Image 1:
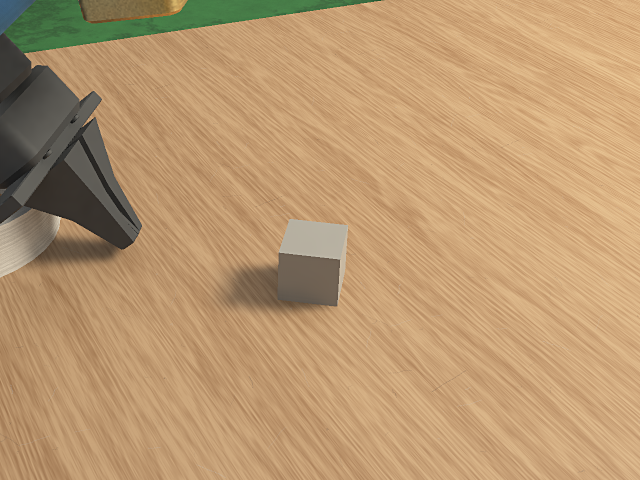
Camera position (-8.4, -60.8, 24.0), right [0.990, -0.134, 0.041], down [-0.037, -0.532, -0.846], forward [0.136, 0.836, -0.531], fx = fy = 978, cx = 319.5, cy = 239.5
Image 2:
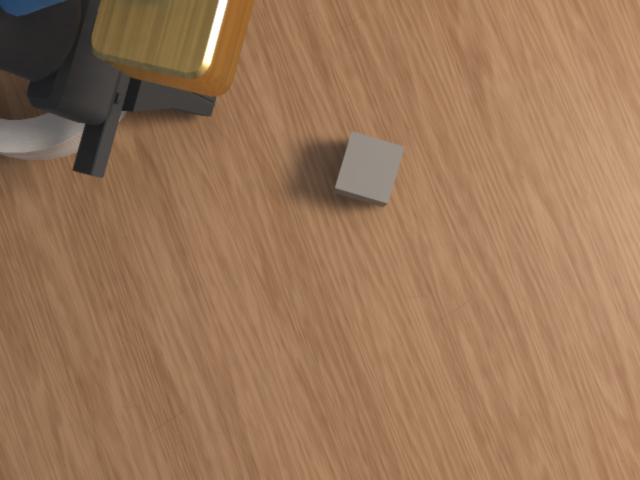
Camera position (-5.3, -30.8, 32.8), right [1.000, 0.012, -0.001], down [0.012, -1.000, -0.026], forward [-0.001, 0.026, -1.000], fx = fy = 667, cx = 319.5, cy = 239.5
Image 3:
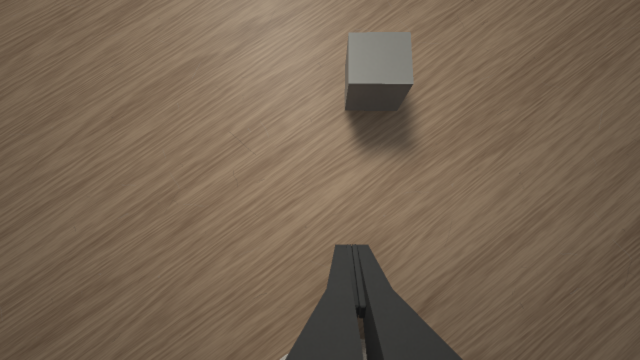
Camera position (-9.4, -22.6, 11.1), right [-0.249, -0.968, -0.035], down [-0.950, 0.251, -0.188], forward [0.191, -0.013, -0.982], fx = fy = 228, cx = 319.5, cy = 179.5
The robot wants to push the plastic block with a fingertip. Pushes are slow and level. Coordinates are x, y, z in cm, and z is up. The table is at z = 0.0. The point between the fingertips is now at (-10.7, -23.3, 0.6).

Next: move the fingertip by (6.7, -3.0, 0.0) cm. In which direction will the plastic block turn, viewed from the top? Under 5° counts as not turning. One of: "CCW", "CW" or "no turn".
no turn

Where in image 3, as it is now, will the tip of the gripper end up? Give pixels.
(372, 98)

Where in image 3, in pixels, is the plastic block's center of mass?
(374, 74)

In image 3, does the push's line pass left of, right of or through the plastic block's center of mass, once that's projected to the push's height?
Through it

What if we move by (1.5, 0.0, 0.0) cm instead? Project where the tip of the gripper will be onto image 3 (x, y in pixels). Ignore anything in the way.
(342, 217)

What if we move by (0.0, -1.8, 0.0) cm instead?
(390, 239)
